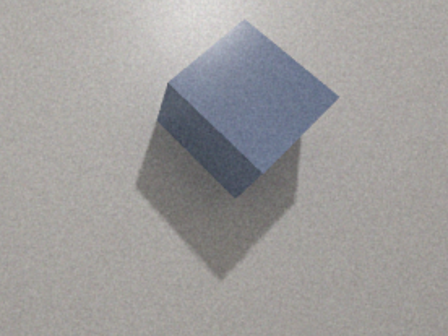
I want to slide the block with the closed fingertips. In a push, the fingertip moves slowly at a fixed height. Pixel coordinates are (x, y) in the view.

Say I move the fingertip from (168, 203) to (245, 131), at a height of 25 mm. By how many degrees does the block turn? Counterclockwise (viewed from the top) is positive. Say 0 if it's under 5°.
29
